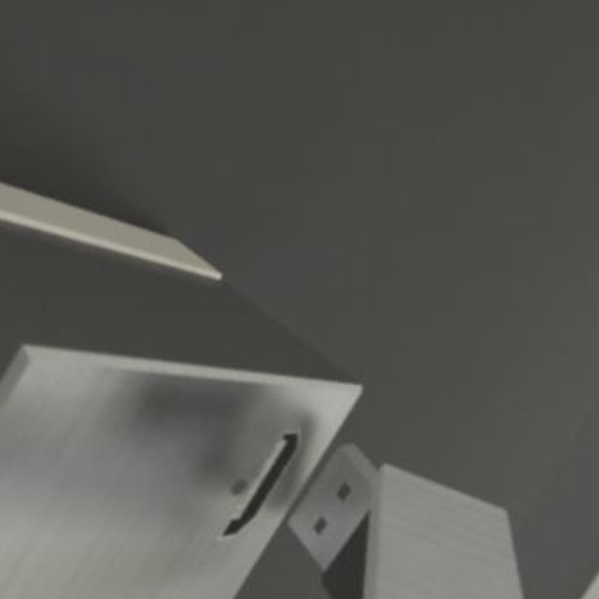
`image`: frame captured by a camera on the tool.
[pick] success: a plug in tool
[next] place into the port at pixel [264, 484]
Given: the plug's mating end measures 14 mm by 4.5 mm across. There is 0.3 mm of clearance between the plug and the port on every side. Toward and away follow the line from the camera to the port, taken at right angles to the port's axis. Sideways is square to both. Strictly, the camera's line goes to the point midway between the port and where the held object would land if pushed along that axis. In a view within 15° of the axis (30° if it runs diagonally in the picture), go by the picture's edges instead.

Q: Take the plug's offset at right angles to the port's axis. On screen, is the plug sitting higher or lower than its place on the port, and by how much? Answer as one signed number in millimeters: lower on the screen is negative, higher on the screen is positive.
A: +5 mm
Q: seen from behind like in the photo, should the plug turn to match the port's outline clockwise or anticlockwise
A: clockwise
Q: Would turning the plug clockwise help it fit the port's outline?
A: Yes.
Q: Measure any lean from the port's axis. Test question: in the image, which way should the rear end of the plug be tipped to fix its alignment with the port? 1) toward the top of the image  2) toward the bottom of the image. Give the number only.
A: 1
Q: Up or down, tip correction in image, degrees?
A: Down 10°
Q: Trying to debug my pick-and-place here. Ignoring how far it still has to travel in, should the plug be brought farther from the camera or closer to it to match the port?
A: Closer
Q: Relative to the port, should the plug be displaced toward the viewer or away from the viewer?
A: Toward the viewer
